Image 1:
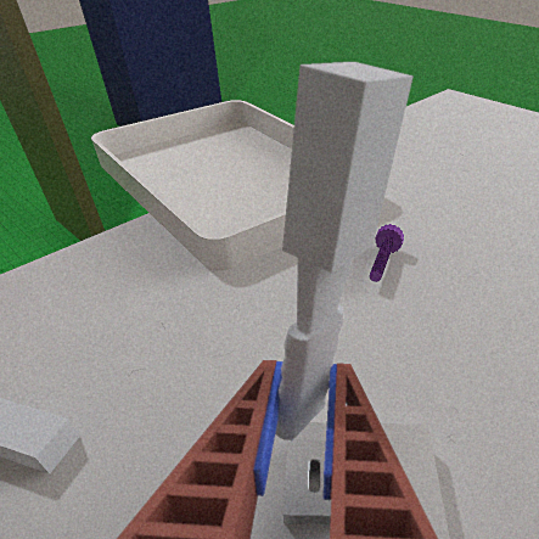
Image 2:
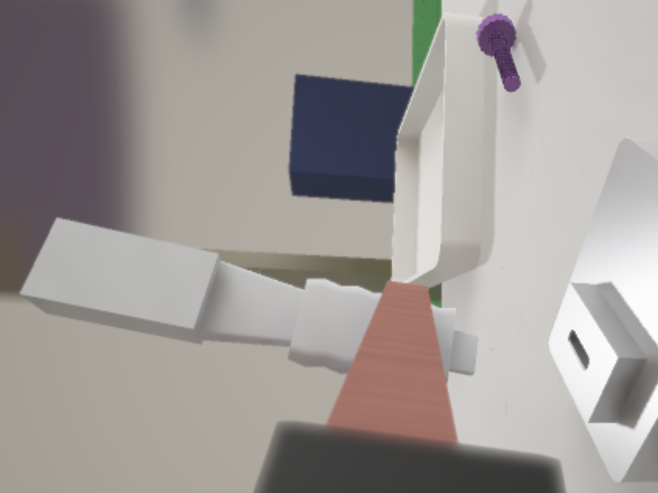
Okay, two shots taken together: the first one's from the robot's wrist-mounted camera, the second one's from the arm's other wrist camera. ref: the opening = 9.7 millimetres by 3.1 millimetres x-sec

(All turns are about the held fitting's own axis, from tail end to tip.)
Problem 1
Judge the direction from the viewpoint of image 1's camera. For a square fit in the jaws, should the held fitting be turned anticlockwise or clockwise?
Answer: anticlockwise
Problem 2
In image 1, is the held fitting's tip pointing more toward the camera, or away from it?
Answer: away
